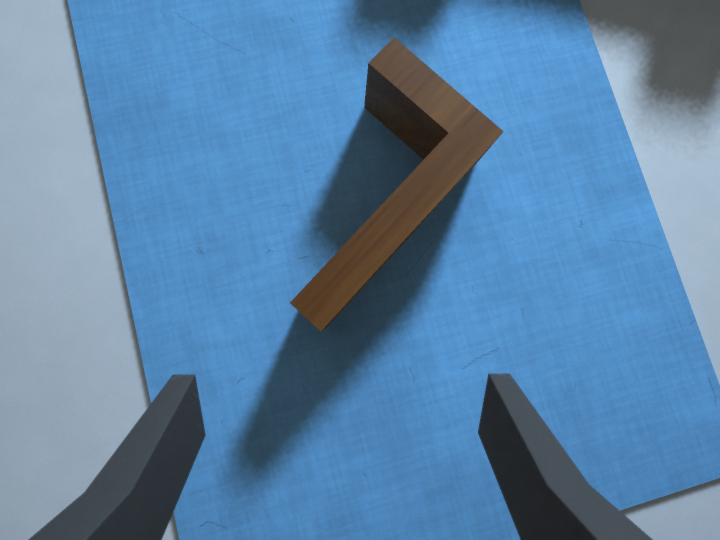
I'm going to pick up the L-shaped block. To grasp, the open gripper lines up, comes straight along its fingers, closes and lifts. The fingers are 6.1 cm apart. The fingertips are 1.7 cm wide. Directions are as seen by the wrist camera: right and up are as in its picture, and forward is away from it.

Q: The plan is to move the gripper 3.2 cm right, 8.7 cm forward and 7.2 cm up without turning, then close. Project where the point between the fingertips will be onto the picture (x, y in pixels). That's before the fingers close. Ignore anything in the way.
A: (425, 171)

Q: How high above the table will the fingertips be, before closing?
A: 1.3 cm

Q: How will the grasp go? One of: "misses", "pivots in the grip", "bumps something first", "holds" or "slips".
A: holds
